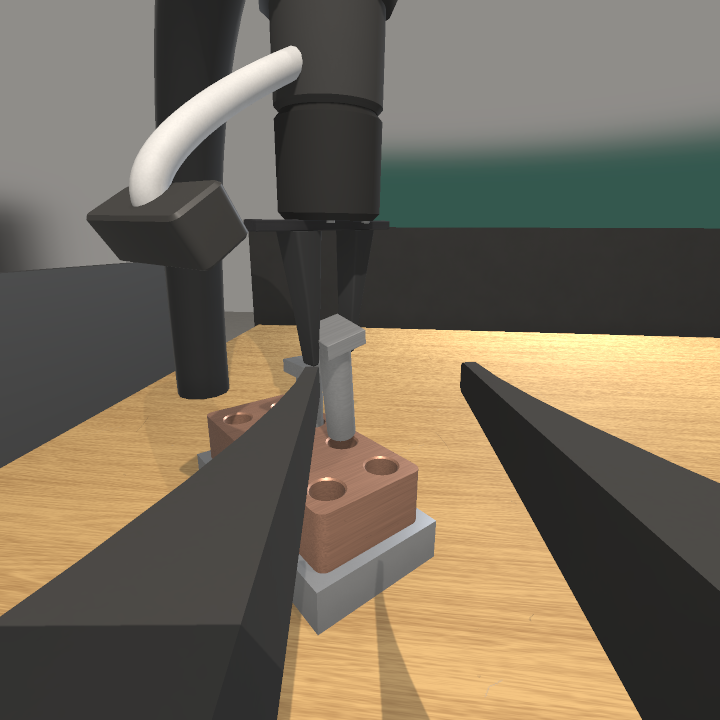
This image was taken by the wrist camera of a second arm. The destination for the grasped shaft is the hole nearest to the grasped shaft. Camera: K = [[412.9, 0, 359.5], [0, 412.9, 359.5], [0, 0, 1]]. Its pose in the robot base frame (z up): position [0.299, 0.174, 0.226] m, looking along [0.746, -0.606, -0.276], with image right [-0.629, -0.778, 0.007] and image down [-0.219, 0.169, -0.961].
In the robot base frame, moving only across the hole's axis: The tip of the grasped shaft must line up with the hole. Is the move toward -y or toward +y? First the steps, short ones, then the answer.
Move to the right ≈ 0.4 mm, along [-0.59, -0.81, 0.00]
Move away from the viewer ≈ -4.0 mm, along [0.81, -0.59, 0.00]
y: 0.4 × -0.81 + -4.0 × -0.59 = 2.0 mm
=> +y
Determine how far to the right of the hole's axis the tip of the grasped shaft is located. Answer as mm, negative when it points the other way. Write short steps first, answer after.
Tip at (341, 431), hole at (342, 441)
Gap along the axis ≈ 7.0 mm
Pushed straight in, it lands at (341, 439)
Its miss has a component of 0.5 px to the left
Scale that way ≈ 1.25 px/mm
Offset = 0.5 / 1.25 = 0.4 mm
=> -0.4
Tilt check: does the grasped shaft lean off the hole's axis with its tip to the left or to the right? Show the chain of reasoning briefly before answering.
Tip at (341, 431)
50 mm back along its center line: (337, 381)
If it were straight, that would be at (341, 371)
The difference has a component of 3.8 px to the left
At about 1.34 px/mm, that's 3.8 / 1.34 = 2.8 mm
Its top leans asin(2.8 / 50) = 3° that way, so its tip points to the right
=> right
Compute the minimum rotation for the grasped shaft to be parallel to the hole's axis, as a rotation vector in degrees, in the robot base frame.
[14, 13, 0]
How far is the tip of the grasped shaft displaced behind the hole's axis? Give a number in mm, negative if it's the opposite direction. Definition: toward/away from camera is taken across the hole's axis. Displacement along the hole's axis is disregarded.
4.0
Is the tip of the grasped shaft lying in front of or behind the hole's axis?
behind
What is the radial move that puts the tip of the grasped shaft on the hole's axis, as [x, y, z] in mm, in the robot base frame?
[-3.5, 2.0, 0.0]
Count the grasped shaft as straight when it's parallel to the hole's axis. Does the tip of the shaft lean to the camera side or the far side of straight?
It leans to the far side, by 18°.
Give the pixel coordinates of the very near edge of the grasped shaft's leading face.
(341, 441)
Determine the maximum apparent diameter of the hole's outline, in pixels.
30
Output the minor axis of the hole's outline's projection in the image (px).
14
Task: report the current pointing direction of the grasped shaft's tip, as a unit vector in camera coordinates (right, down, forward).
[0.04, 0.82, 0.57]
